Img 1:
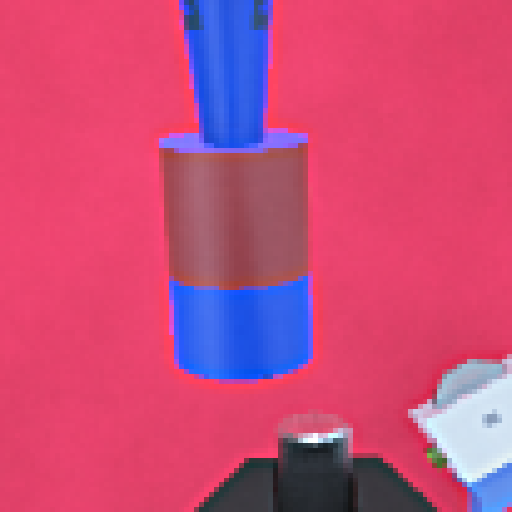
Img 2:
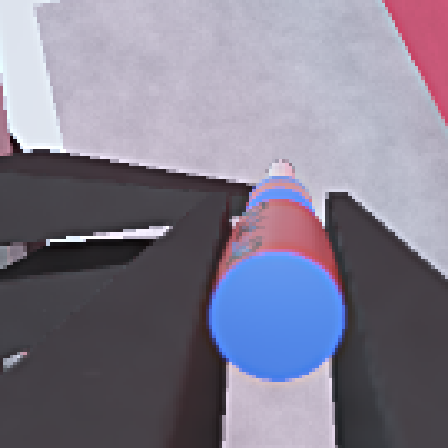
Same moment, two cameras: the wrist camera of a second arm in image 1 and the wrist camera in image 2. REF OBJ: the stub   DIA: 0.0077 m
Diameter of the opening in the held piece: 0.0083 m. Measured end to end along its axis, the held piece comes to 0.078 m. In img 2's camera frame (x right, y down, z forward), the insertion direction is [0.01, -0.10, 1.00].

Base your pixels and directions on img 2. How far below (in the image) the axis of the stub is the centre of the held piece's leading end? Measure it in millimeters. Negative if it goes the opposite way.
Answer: -7
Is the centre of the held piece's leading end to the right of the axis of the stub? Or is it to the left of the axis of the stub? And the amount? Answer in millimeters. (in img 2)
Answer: Left, 1 mm
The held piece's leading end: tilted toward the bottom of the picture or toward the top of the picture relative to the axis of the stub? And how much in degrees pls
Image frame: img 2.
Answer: 0°
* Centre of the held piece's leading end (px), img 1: x=244, y=358
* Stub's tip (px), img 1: x=312, y=423
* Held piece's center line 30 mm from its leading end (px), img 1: x=228, y=44
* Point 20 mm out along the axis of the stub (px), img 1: x=307, y=233
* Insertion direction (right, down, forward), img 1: [0.02, 0.92, 0.39]
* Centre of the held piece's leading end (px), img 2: x=280, y=206
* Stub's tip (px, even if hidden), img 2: x=282, y=230
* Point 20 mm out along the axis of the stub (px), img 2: x=283, y=249
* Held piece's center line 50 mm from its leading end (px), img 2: x=278, y=258
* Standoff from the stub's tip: 7 mm
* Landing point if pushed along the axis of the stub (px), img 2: x=280, y=202
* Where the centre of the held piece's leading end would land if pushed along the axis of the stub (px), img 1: x=247, y=425
